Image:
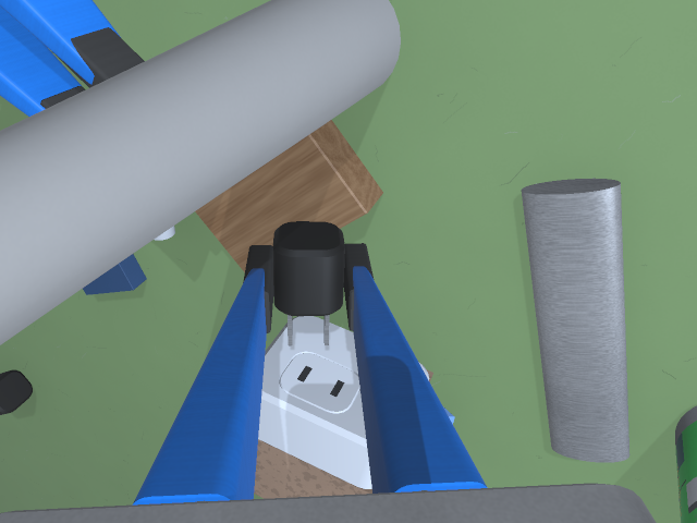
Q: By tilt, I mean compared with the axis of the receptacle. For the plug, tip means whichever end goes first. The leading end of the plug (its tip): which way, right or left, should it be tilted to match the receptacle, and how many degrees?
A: Left, 9.2°
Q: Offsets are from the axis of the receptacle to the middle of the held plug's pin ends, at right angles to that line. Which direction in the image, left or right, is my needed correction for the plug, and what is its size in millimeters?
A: Right, 7.3 mm
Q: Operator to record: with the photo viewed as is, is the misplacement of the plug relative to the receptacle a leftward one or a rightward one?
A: Leftward
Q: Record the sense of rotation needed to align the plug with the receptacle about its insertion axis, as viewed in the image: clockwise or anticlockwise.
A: clockwise
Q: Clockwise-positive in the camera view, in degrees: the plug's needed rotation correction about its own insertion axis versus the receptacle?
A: 25.2°
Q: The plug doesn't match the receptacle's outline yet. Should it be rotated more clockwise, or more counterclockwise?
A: It should be rotated more clockwise.
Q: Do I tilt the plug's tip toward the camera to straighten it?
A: No.
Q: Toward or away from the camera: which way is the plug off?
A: Away from the camera
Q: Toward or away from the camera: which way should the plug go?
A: Toward the camera
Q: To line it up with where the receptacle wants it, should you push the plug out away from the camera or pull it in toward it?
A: Pull in
